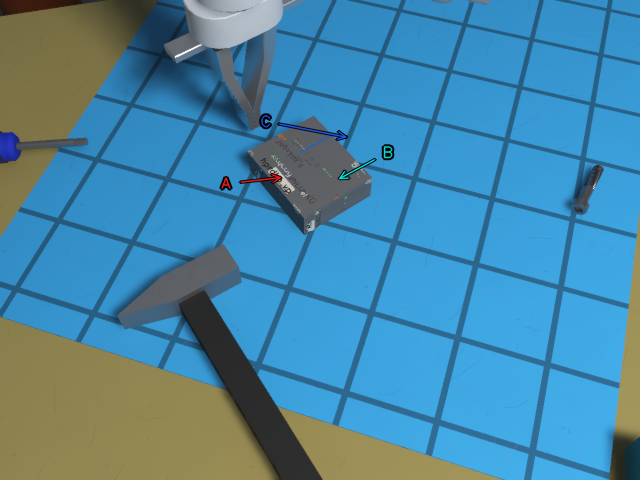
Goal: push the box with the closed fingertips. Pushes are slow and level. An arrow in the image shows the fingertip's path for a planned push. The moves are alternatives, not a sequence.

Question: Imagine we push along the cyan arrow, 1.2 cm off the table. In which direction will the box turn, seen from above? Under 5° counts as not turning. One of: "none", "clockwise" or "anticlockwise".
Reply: clockwise

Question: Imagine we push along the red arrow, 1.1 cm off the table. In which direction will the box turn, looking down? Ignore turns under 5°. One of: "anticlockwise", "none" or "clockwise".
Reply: none
